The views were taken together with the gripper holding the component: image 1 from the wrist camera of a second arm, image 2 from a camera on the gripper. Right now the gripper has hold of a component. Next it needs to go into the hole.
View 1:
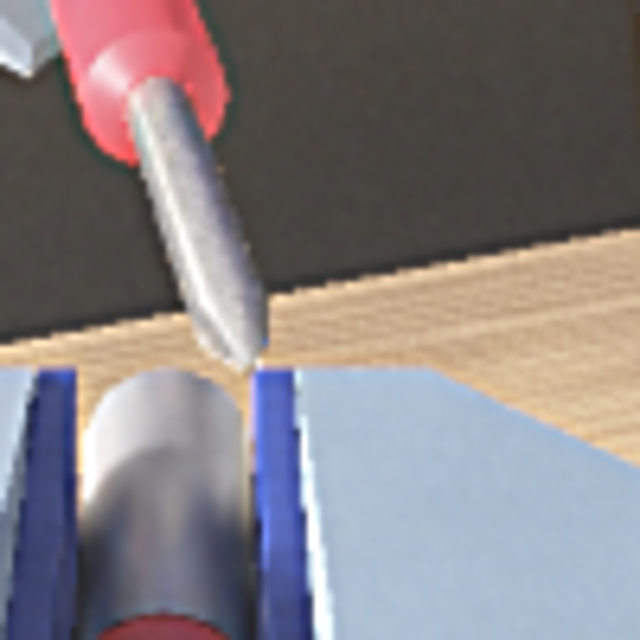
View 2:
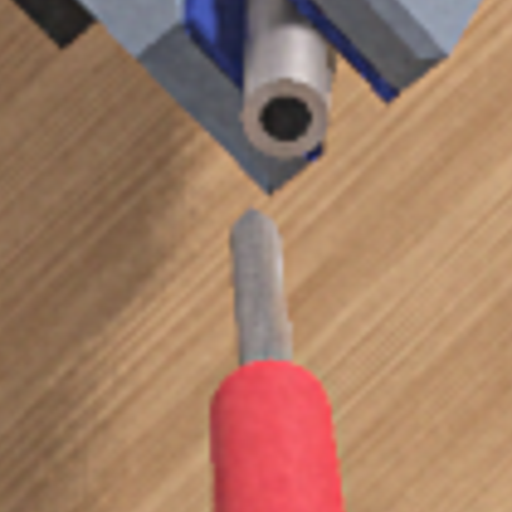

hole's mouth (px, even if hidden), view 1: (168, 445)
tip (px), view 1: (250, 370)
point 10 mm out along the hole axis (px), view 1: (170, 373)
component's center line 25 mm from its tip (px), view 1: (187, 190)
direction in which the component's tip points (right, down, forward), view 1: [0.12, 0.42, -0.90]
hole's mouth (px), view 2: (285, 118)
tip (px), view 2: (252, 210)
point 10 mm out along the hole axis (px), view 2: (285, 173)
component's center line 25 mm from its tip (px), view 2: (262, 328)
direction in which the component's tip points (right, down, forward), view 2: [-0.06, -0.47, 0.88]
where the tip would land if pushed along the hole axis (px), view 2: (253, 148)
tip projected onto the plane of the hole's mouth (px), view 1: (254, 452)

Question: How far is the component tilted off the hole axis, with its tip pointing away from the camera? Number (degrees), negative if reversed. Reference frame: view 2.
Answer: +8

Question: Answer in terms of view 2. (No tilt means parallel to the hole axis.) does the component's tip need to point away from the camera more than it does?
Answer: no

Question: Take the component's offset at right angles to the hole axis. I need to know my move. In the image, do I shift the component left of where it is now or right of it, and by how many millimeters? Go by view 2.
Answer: Right of it, 2.6 mm

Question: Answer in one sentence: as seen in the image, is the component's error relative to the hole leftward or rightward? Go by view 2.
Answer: Its error is leftward.

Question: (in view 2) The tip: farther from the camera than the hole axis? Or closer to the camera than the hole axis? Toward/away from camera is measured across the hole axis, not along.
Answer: farther

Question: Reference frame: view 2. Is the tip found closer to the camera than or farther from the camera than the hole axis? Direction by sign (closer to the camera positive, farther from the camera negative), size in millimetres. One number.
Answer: -2.8

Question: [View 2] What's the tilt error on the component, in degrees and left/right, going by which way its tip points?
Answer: 2° left

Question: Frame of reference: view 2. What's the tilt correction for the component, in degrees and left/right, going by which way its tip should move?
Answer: 2° right
